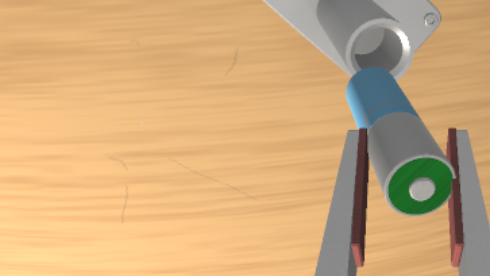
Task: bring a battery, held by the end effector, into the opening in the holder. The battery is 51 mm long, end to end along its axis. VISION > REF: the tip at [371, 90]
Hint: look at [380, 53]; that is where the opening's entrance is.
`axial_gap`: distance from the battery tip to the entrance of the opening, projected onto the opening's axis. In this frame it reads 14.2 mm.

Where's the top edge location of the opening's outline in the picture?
[380, 28]

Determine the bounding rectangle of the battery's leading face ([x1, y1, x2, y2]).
[346, 66, 396, 114]

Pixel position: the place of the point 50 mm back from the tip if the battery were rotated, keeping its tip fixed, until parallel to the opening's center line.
[438, 184]

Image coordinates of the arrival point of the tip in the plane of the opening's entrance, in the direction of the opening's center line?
[359, 73]

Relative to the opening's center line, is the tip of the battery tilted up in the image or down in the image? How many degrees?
0°

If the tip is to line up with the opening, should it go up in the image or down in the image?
Up

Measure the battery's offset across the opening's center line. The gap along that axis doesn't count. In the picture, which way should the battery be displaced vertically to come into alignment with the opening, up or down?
Up

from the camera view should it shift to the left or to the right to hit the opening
to the right

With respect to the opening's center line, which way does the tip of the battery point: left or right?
Right
